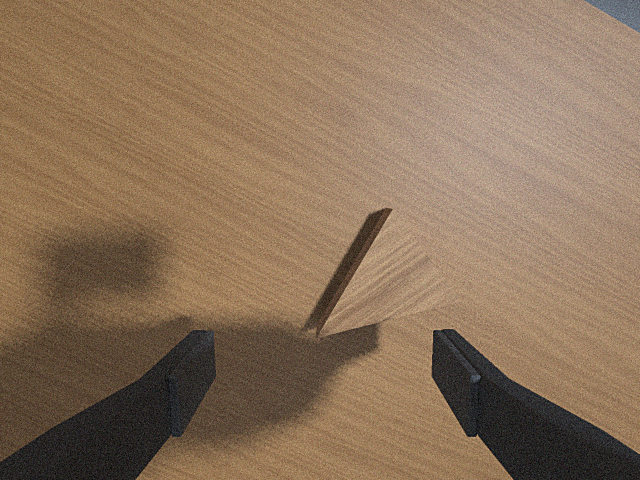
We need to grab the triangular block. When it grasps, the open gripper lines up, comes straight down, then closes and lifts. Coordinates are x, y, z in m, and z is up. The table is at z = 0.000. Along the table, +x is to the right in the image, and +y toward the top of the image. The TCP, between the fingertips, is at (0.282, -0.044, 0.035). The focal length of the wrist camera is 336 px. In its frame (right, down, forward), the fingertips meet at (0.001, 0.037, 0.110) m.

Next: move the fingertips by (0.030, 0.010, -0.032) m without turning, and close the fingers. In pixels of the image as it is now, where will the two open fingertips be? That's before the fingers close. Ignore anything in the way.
(309, 294) and (480, 293)

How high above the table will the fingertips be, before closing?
0.003 m

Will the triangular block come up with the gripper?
Yes.

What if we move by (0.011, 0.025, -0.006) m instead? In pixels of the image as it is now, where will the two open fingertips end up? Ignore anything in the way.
(251, 273) and (463, 273)

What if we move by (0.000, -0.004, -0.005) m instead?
(220, 359) and (426, 358)

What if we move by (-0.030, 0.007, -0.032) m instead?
(168, 300) and (337, 299)

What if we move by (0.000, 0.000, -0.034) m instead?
(240, 316) and (406, 315)

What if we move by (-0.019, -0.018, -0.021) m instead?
(187, 370) and (365, 370)
